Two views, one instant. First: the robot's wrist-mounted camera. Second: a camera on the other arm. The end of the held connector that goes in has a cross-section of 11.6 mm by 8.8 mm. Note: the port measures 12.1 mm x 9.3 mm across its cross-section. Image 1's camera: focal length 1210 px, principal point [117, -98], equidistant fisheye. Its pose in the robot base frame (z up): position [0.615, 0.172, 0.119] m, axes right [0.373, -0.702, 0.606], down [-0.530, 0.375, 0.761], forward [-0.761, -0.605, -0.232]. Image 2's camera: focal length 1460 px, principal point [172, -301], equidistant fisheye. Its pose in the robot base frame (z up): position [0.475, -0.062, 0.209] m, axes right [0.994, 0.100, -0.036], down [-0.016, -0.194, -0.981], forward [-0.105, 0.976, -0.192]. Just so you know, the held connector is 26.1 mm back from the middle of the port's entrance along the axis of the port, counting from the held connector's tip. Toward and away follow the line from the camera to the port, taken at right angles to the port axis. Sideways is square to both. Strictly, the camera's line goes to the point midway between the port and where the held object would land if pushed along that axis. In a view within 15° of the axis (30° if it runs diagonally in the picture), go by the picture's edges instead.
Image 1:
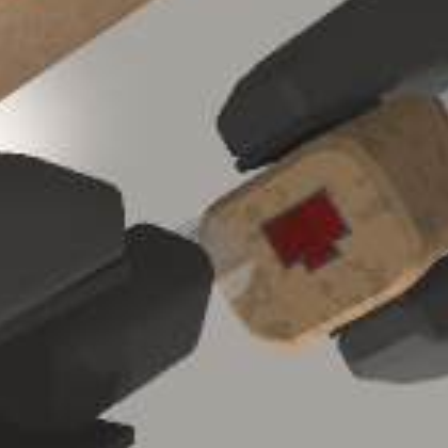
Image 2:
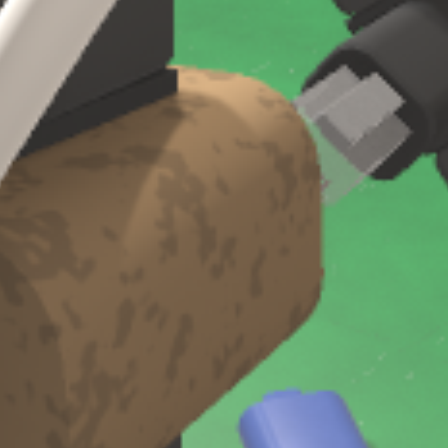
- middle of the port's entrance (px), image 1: [304, 229]
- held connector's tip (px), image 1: [216, 258]
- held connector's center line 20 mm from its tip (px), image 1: [141, 301]
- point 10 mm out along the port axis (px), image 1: [277, 246]
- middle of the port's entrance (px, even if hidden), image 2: [187, 214]
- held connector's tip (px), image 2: [309, 155]
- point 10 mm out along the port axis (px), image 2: [237, 179]
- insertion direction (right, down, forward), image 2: [-0.53, 0.07, -0.85]
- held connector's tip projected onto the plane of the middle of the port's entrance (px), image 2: [188, 242]
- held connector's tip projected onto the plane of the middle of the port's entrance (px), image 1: [294, 212]
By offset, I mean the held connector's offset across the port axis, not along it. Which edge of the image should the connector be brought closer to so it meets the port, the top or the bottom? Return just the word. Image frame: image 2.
top
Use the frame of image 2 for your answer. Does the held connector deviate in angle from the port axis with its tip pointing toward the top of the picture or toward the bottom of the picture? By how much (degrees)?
0°
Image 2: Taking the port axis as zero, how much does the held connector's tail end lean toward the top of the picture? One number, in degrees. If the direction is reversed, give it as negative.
0
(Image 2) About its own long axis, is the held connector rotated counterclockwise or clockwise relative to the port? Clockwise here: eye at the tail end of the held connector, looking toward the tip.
counterclockwise
